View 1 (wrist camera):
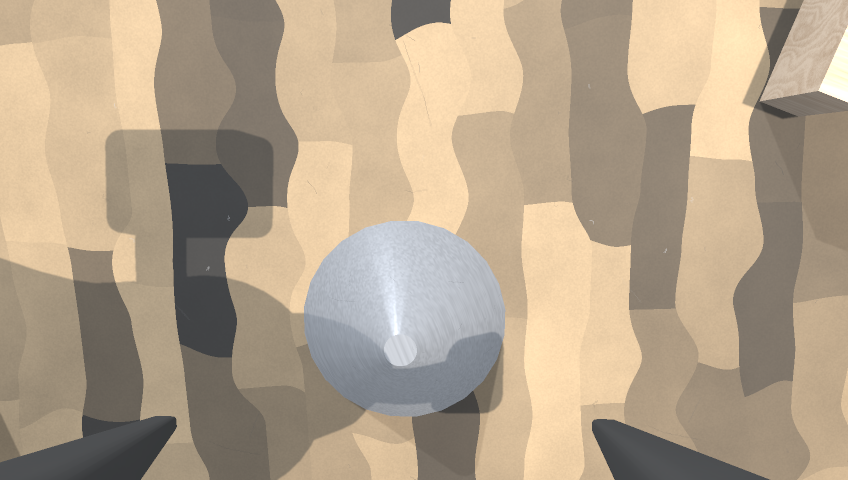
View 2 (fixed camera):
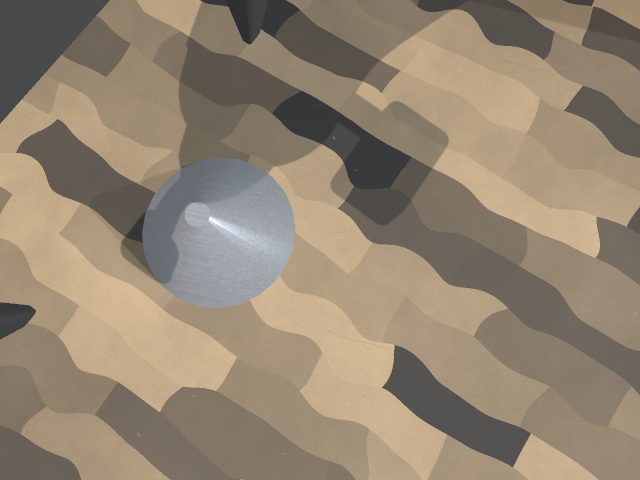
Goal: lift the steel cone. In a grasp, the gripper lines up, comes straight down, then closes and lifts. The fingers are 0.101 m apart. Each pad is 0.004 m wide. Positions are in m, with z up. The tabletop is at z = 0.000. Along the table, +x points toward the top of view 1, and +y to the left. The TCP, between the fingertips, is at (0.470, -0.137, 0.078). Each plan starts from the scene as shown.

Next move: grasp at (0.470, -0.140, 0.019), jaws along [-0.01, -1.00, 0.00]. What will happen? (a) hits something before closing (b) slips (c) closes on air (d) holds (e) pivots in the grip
b

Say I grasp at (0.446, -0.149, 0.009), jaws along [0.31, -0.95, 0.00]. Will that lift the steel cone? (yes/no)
no
